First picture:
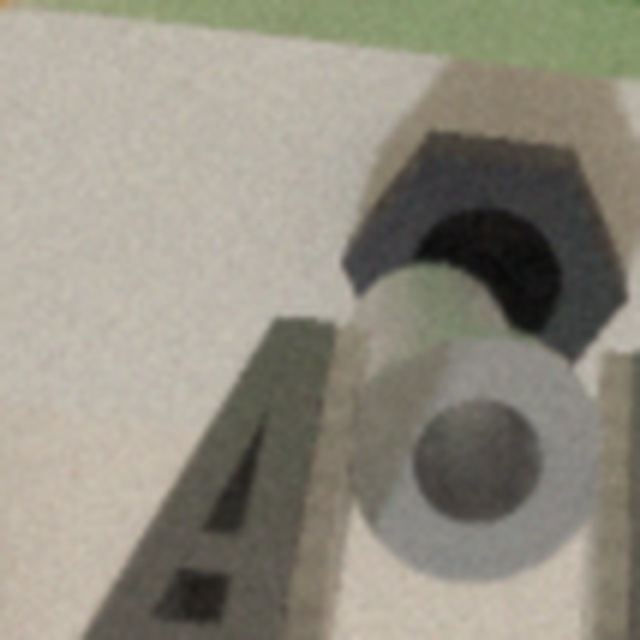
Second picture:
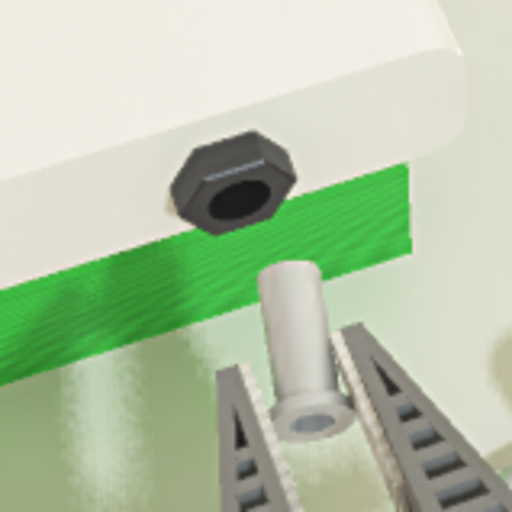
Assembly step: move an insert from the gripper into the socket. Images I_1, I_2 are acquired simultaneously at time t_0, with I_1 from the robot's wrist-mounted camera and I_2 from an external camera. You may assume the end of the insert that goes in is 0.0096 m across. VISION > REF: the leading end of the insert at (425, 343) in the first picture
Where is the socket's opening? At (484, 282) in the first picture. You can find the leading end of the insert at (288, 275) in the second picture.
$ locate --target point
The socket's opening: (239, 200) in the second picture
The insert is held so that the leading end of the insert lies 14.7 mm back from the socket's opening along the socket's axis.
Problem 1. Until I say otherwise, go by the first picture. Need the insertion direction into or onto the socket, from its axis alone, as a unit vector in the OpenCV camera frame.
[0.07, -0.33, 0.94]

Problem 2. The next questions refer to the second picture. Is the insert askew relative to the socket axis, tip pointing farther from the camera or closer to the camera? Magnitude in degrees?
closer, 3°

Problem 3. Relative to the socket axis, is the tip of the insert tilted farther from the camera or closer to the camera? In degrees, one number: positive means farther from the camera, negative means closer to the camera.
-3

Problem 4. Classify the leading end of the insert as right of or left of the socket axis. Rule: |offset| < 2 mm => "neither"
right

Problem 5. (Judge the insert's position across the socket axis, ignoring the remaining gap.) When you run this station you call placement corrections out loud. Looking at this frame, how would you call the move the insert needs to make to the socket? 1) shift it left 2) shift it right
1

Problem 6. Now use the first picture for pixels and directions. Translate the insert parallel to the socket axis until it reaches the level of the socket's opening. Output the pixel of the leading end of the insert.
(438, 273)

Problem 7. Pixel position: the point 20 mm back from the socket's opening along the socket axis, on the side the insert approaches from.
(473, 382)

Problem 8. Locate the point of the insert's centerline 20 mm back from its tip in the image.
(470, 443)

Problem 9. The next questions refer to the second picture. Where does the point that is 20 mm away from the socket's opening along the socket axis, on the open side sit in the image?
(278, 311)

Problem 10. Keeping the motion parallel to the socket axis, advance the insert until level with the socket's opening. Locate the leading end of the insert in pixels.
(258, 195)

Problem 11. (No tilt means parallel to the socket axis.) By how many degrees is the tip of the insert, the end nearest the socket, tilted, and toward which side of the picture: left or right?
10° to the right

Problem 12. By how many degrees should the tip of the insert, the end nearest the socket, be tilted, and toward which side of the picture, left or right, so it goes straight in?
10° to the left

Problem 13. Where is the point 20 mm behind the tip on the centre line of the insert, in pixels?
(308, 402)
